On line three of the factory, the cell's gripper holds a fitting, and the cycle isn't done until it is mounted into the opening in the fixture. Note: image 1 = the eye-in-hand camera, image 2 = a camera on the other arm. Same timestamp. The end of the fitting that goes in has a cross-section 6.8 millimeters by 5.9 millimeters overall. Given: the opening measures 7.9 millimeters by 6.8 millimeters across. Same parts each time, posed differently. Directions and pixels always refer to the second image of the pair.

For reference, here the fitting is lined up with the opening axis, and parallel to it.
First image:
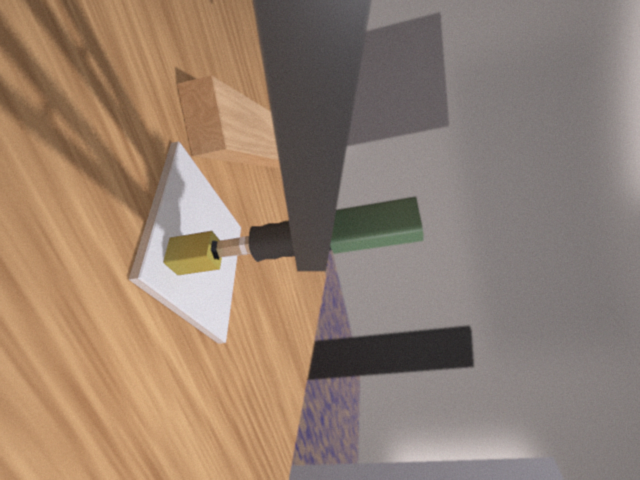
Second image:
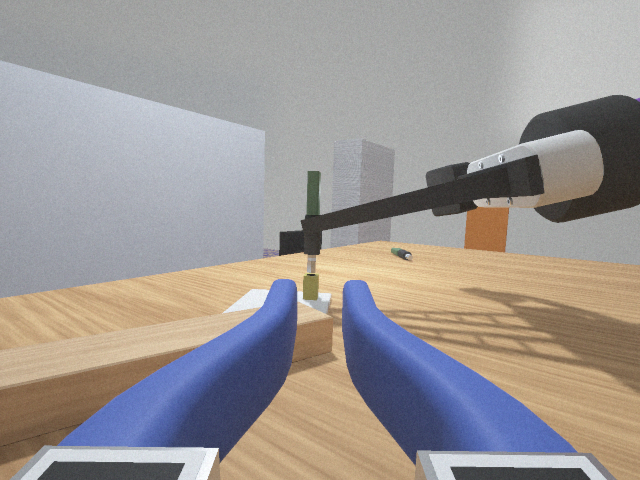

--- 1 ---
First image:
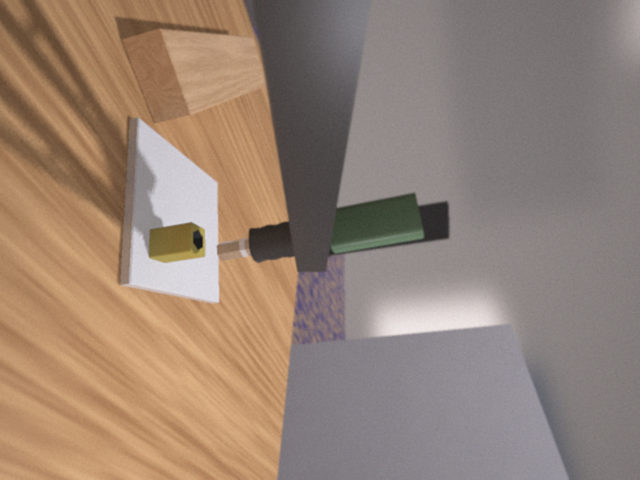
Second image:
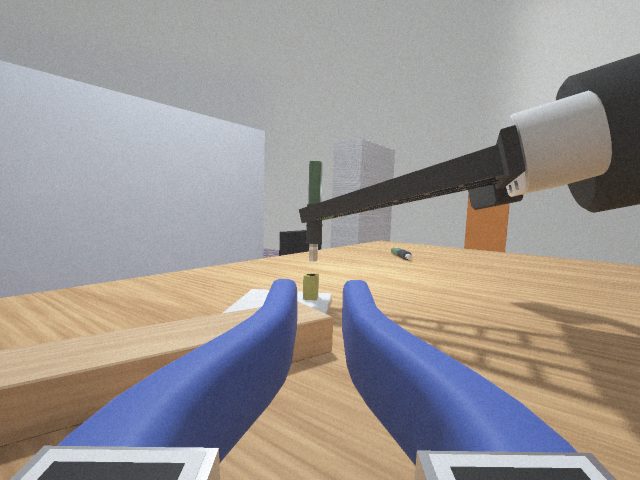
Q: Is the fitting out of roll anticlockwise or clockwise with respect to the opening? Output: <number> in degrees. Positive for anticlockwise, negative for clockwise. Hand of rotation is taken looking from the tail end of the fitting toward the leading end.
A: -0.5
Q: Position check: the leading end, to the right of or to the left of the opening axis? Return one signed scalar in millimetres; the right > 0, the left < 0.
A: 1.1
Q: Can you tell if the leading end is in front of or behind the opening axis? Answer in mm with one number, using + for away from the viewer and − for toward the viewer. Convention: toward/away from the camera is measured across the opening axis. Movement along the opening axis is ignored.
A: 5.8
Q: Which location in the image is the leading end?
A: (313, 260)

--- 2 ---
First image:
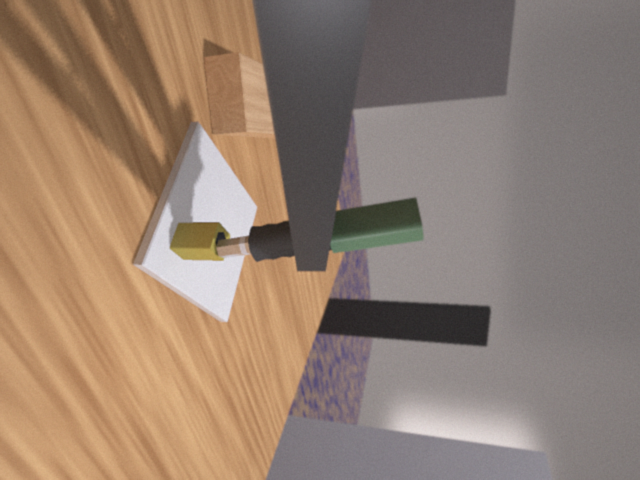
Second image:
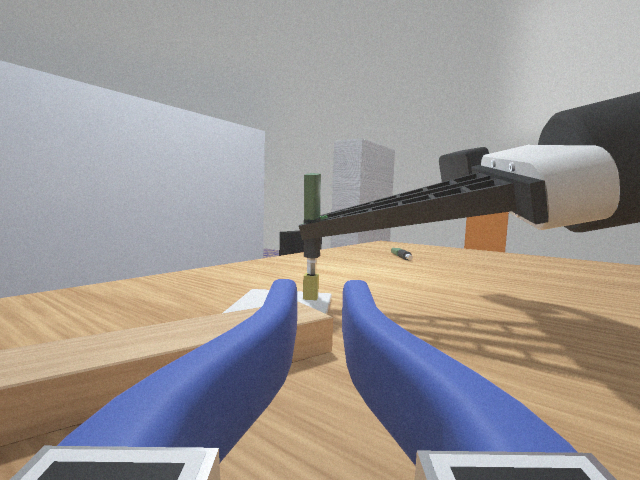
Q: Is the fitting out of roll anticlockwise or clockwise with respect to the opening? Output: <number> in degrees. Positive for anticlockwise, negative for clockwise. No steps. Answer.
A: -12.5
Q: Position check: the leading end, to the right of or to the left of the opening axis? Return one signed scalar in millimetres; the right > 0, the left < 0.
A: 0.3
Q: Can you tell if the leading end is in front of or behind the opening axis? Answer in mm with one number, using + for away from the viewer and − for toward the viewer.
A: 3.0
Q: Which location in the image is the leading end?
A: (311, 272)

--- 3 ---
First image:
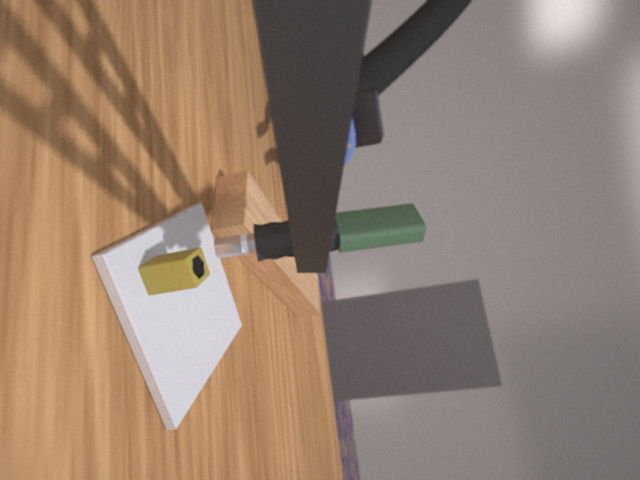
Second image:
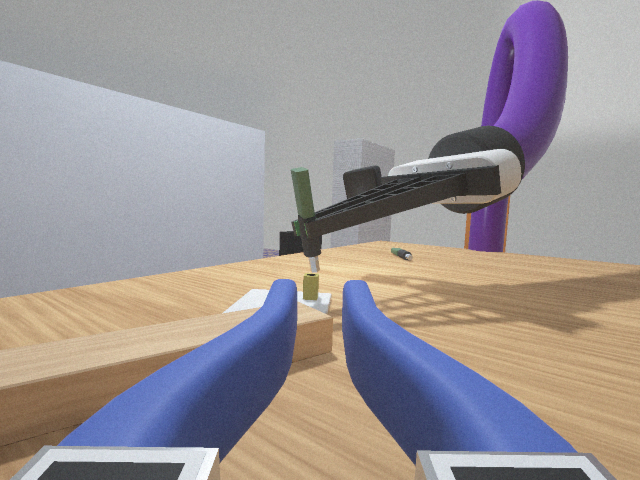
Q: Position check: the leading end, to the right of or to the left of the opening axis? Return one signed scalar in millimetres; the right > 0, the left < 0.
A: 2.5
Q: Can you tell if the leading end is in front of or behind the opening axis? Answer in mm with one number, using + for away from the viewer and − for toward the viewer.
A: -6.7
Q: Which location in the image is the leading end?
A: (315, 270)

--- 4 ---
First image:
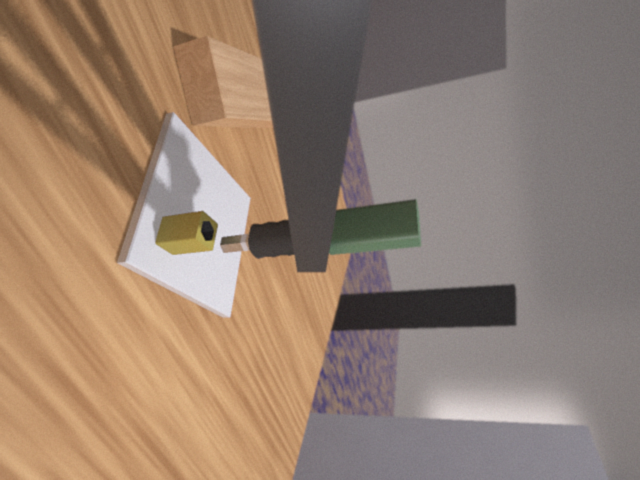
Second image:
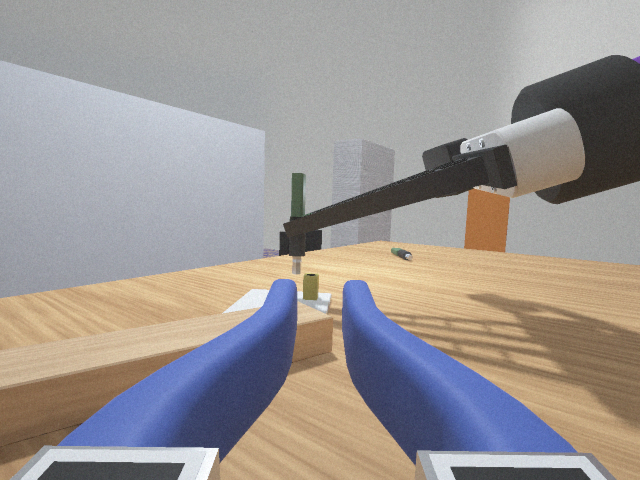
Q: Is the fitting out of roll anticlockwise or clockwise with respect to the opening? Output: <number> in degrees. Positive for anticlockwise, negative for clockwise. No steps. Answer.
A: -0.9
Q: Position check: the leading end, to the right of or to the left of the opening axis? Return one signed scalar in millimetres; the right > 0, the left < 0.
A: -10.3
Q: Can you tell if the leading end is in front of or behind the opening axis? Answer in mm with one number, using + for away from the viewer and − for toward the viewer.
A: 1.7
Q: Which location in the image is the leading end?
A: (296, 273)
